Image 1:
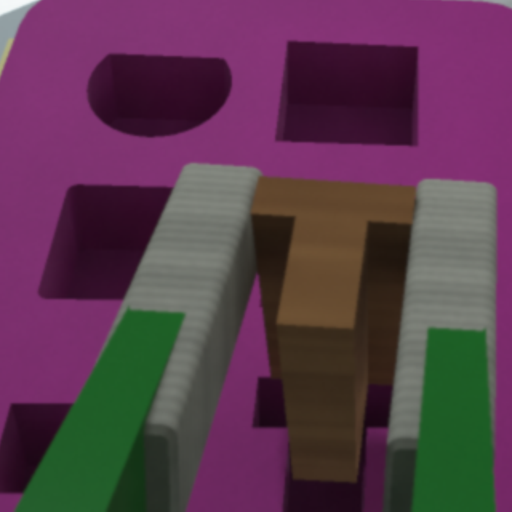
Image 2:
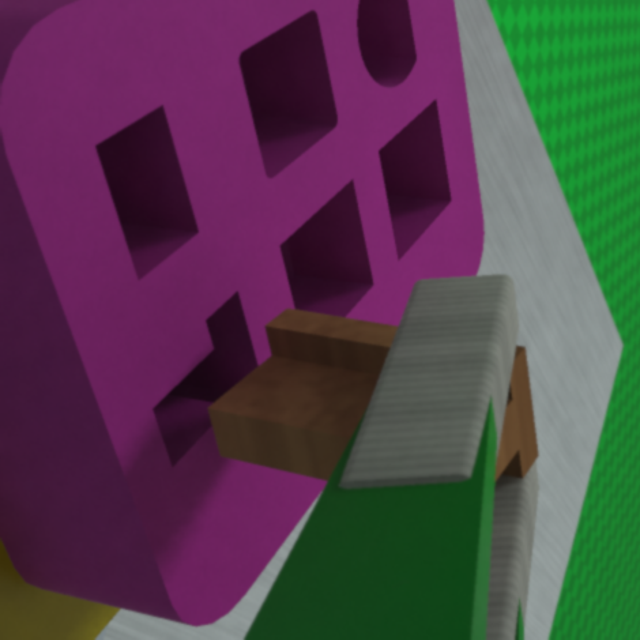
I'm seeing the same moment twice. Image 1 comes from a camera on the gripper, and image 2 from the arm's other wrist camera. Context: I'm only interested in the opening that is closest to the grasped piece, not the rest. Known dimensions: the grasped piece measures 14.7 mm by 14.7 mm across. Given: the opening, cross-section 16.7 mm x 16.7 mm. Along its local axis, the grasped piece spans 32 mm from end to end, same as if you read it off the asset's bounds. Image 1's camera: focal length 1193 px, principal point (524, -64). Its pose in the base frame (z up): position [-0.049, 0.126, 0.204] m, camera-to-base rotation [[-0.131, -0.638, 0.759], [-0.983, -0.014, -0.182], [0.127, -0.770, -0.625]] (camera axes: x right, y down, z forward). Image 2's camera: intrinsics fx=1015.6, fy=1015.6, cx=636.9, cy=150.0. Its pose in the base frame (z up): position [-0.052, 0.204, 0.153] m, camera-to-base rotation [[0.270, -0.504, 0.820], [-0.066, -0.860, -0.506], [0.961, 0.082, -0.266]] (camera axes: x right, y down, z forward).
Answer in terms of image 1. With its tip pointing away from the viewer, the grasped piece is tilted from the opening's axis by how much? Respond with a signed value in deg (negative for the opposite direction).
4

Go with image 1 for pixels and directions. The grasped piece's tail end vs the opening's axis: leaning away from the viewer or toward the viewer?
toward

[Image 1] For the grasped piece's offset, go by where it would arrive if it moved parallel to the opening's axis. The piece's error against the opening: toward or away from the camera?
Away

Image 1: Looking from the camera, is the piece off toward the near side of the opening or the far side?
Far side

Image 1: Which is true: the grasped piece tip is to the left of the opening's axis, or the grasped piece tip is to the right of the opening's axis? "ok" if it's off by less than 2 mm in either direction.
ok

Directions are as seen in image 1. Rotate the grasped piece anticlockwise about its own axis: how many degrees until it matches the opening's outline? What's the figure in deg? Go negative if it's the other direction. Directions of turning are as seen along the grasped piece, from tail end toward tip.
4

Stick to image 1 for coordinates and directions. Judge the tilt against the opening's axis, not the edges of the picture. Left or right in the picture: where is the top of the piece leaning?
Left

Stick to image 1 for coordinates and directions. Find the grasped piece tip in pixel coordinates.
(334, 411)

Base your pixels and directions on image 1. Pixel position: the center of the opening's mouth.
(327, 447)

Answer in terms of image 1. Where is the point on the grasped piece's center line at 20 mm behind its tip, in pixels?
(329, 317)

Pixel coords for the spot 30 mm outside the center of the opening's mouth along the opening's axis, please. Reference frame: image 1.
(335, 286)

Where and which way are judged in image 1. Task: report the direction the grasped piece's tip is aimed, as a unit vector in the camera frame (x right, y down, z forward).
[-0.09, 0.72, 0.69]

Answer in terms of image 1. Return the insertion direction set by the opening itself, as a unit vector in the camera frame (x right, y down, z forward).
[-0.13, 0.77, 0.63]

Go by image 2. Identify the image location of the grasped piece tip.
(258, 394)

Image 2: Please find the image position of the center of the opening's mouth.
(210, 389)

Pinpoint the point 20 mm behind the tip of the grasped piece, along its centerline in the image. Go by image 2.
(404, 423)

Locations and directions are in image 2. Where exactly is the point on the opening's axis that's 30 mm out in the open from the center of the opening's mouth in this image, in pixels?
(443, 429)

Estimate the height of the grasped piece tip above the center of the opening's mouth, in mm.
5.7 mm

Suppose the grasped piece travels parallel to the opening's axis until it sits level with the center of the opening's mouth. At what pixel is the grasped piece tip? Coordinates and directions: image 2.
(217, 387)

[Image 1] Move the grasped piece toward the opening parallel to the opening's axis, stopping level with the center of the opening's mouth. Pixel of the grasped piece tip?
(332, 437)

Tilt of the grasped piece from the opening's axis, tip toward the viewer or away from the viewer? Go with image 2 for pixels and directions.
away
